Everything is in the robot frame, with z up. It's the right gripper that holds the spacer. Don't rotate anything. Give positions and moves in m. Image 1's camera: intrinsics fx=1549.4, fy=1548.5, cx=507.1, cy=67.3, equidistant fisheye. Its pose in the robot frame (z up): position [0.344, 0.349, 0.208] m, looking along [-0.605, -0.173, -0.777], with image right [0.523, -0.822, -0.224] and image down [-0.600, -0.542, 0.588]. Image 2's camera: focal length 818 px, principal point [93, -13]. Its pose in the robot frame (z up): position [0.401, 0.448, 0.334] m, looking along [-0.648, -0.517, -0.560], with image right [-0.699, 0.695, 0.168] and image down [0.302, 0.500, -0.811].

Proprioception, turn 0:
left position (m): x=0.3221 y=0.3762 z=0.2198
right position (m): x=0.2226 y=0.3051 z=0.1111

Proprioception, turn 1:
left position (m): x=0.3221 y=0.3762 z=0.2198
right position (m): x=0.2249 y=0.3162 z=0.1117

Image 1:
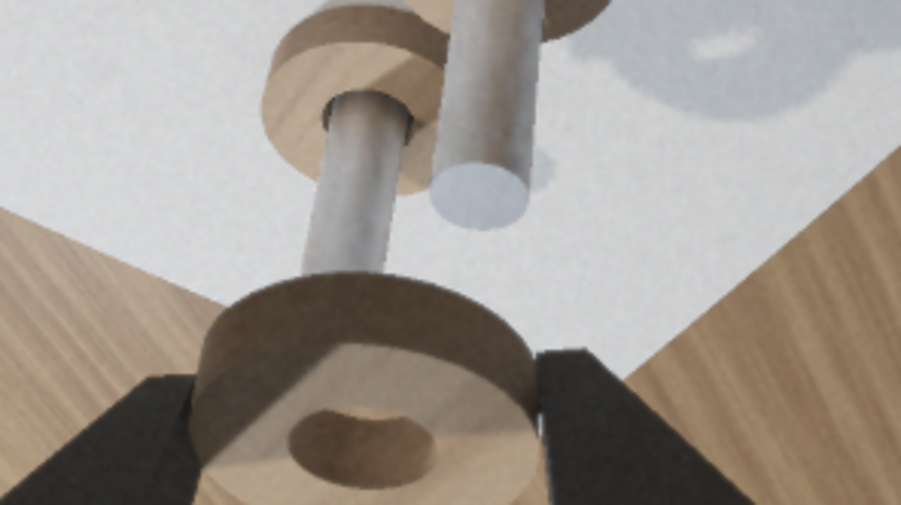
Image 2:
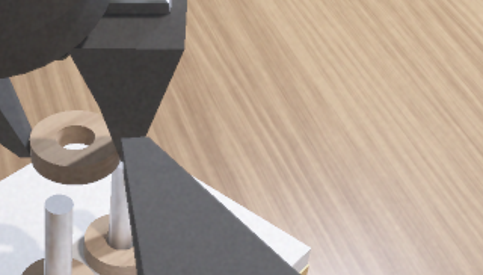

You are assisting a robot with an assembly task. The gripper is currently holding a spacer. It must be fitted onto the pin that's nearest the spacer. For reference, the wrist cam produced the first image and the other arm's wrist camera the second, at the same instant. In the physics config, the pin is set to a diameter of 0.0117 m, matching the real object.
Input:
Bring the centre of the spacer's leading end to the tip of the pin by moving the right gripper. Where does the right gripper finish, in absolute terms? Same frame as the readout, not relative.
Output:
x=0.2221 y=0.3111 z=0.0777

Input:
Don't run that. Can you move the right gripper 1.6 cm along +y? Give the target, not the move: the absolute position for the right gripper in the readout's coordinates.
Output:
x=0.2249 y=0.3322 z=0.1117
